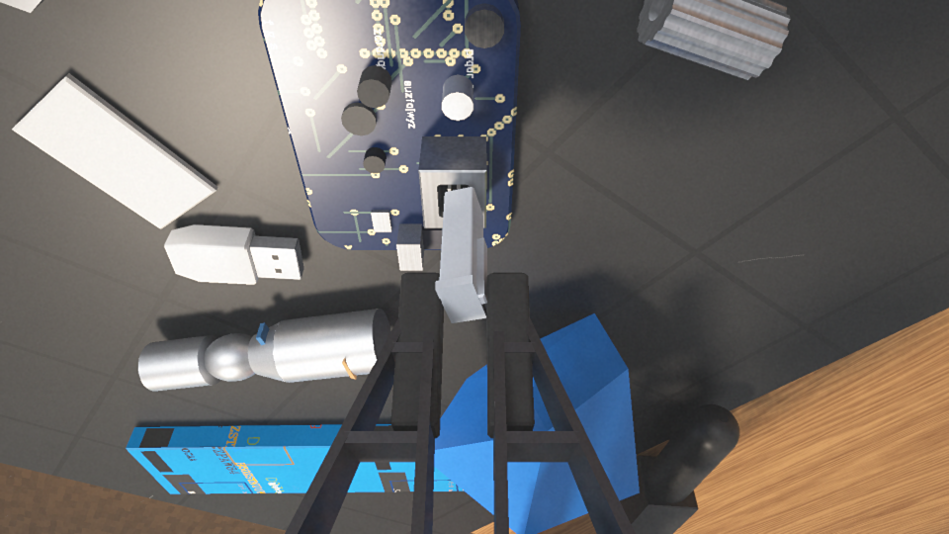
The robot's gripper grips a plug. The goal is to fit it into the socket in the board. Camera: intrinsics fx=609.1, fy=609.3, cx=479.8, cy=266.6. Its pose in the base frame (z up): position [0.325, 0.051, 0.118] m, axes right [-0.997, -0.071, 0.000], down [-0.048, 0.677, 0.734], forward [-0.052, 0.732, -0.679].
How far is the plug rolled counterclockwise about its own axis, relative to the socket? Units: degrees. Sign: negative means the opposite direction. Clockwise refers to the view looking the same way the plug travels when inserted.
+15
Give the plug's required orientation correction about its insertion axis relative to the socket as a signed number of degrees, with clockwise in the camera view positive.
15°
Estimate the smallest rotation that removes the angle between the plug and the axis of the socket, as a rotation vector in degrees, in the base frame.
[0, 0, 0]
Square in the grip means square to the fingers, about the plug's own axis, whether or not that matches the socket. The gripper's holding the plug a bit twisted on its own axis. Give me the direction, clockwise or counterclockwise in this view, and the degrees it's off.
Counterclockwise, 15°
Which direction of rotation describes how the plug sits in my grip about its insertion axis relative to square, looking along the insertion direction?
Counterclockwise
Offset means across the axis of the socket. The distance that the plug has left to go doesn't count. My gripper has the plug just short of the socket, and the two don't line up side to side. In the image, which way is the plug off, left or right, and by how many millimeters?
Right, 2 mm
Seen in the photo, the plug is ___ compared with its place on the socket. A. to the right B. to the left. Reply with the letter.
A
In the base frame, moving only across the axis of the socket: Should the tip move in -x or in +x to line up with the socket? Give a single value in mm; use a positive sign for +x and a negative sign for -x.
+2
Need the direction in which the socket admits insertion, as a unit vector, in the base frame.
[0.00, 0.00, -1.00]
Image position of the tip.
(464, 203)
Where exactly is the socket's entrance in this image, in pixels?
(453, 201)
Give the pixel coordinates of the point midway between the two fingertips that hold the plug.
(465, 283)
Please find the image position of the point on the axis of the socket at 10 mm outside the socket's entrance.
(452, 233)
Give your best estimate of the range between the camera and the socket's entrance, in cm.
13.4 cm
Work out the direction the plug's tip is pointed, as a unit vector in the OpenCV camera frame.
[0.00, -0.73, 0.68]
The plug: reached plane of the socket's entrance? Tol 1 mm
Yes
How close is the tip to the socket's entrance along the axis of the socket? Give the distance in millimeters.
1 mm
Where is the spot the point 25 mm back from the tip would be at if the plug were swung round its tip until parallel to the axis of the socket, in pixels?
(461, 291)
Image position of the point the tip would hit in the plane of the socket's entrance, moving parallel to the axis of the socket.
(464, 202)
